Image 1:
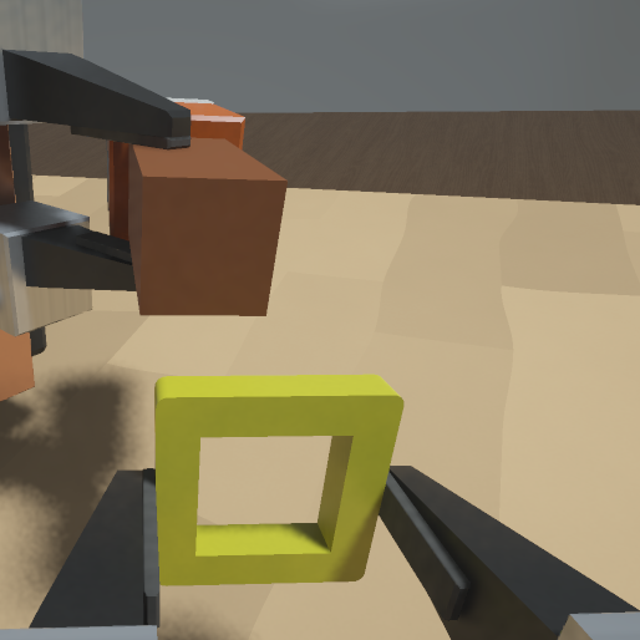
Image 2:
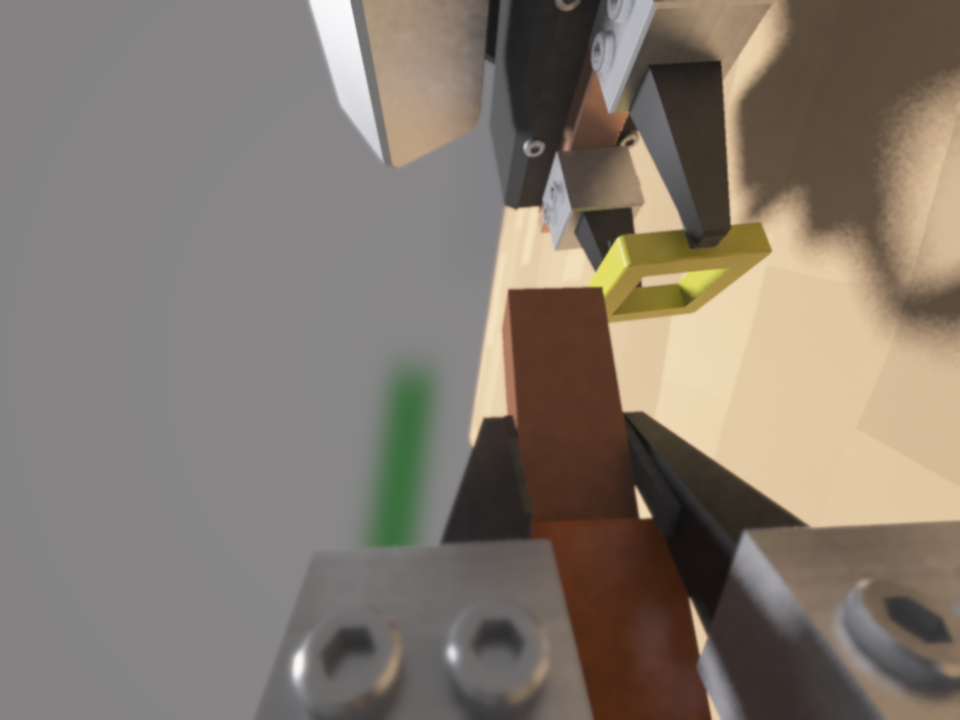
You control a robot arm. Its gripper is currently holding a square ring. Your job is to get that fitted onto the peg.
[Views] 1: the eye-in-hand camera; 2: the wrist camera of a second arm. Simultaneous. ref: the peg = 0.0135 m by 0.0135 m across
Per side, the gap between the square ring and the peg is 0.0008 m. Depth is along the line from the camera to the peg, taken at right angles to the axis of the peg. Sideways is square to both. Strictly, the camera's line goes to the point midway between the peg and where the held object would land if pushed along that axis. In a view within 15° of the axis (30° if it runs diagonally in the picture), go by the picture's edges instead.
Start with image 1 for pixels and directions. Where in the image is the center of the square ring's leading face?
[260, 471]

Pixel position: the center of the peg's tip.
[209, 251]

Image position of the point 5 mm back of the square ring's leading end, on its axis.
[269, 497]

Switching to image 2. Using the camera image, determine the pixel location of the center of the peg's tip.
[547, 309]

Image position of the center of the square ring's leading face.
[666, 293]

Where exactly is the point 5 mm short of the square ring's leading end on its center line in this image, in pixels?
[659, 268]

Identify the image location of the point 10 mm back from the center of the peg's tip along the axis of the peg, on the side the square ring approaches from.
[541, 255]

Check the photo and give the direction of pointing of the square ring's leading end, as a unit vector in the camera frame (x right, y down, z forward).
[0.14, 0.95, -0.29]

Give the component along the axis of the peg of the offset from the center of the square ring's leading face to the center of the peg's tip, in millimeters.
6.1 mm

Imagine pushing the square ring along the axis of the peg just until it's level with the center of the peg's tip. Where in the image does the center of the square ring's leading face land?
[673, 324]

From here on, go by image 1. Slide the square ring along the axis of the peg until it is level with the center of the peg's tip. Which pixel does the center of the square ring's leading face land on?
[248, 439]

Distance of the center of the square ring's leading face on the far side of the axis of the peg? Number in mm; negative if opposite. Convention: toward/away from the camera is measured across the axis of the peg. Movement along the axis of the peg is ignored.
23.6

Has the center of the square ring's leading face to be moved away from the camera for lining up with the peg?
no

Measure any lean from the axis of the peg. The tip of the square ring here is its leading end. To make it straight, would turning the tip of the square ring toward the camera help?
Yes

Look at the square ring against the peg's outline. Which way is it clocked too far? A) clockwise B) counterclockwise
B

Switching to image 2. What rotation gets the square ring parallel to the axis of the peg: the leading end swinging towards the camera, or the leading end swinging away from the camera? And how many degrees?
towards, 5°

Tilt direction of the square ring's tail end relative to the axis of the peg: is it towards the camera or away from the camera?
towards
